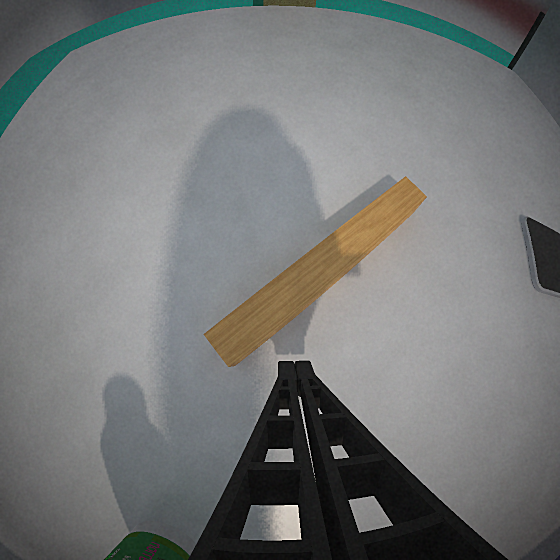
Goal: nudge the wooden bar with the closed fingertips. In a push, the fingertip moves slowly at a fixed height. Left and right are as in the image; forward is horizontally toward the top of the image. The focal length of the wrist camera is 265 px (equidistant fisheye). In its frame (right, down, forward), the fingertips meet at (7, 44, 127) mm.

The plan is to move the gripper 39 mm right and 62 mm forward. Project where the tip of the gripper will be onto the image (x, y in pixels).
(360, 254)

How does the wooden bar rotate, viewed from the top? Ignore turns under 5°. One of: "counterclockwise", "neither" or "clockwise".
neither

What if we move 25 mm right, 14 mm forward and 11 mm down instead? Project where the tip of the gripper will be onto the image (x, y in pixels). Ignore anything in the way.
(337, 341)

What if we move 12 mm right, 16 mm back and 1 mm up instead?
(319, 399)

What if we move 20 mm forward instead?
(293, 329)

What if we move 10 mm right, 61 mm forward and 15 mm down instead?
(307, 263)

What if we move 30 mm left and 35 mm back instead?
(235, 434)

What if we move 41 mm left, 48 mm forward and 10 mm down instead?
(220, 281)
